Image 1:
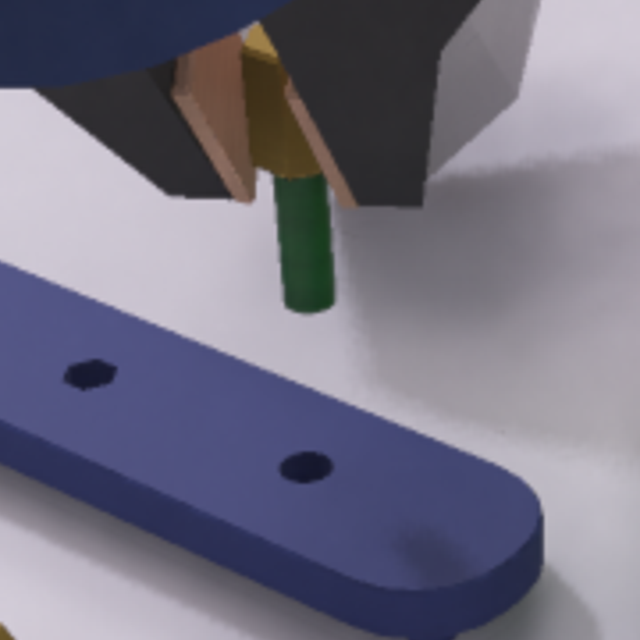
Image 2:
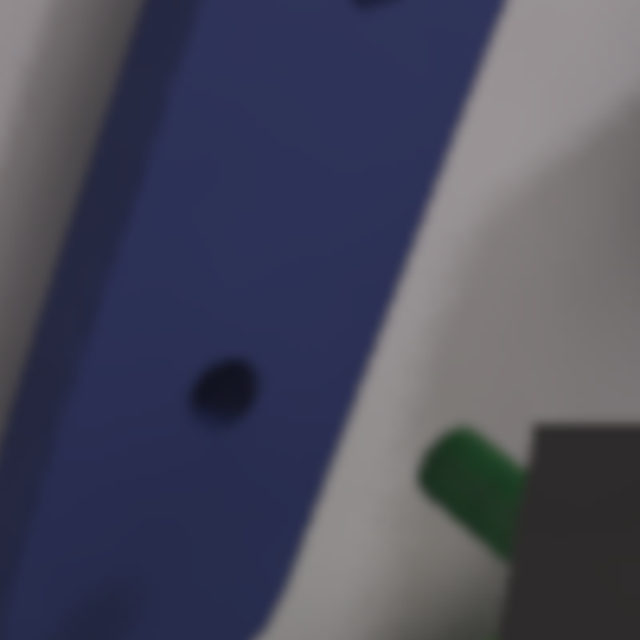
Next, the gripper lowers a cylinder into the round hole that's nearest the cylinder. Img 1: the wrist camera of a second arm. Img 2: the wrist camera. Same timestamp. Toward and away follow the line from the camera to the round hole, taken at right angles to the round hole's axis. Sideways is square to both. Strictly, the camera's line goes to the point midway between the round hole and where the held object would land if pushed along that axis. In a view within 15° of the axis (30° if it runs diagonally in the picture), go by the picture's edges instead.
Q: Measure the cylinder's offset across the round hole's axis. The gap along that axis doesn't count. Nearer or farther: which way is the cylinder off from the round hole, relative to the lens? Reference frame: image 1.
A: Farther
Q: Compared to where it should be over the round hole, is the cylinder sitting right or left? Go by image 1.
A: right
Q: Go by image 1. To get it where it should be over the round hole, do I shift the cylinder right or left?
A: left
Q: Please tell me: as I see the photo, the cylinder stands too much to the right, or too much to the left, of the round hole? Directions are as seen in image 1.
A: Too much to the right
